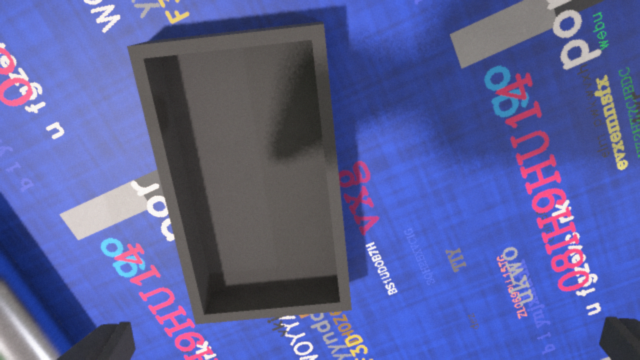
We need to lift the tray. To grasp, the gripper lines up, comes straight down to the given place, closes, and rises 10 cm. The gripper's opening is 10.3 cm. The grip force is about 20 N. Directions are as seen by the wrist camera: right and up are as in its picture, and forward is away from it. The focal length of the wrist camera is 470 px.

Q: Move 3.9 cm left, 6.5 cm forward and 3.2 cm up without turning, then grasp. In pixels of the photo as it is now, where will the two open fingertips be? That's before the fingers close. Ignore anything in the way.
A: (95, 185) and (383, 182)

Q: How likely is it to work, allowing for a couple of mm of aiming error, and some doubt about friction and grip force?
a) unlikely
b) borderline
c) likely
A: c
